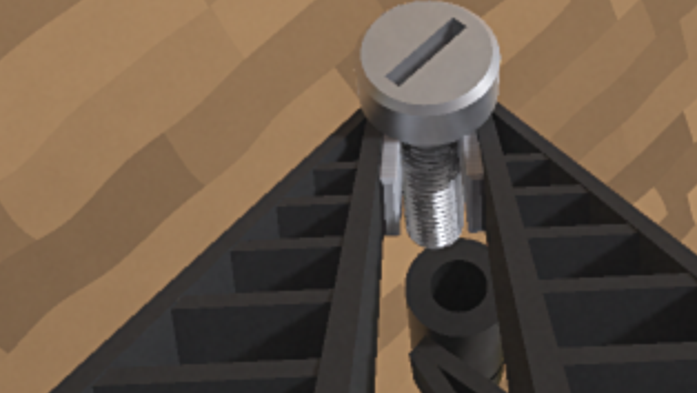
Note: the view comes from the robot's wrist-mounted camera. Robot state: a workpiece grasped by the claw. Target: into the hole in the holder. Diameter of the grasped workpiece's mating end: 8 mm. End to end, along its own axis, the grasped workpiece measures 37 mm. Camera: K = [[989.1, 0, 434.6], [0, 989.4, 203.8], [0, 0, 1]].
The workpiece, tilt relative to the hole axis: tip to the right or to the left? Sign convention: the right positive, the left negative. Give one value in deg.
0

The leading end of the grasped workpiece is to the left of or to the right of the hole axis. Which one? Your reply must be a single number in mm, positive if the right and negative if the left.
-3.2

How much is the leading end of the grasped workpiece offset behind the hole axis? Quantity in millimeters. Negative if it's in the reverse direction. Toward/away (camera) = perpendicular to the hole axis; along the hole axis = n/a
3.9
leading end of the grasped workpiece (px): x=434, y=225
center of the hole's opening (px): x=458, y=285
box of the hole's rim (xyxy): [430, 259, 487, 312]
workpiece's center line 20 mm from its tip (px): x=430, y=141
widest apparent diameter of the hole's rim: 58 px
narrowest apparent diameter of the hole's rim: 52 px
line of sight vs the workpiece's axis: 29°
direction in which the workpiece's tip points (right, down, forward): [0.02, 0.51, 0.86]
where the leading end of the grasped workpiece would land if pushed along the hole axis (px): x=435, y=261
